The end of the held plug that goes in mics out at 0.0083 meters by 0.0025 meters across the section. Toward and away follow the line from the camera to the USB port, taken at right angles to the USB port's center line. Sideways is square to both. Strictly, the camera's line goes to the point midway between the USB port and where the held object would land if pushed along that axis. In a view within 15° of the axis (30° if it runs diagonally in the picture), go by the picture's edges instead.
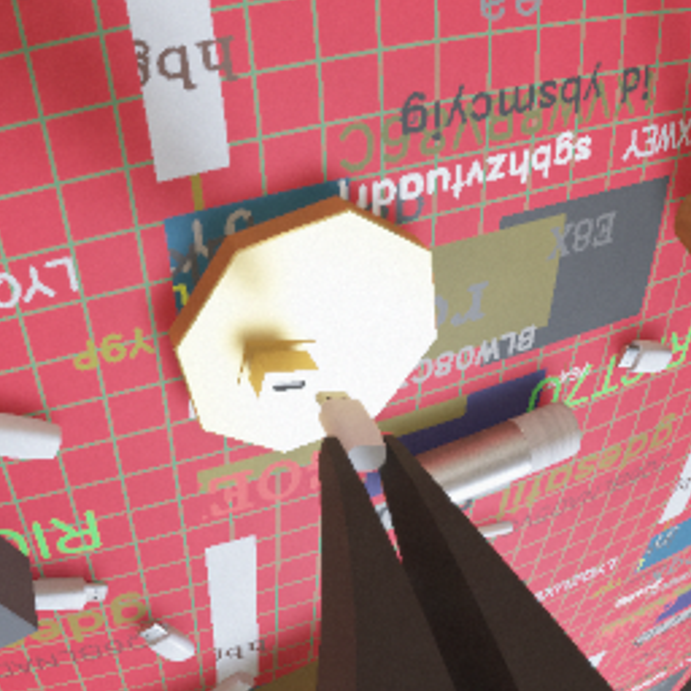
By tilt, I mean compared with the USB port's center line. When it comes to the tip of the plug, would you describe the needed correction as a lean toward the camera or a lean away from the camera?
Toward
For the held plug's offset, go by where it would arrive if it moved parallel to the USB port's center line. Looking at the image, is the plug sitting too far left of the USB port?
No
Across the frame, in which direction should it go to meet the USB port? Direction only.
left
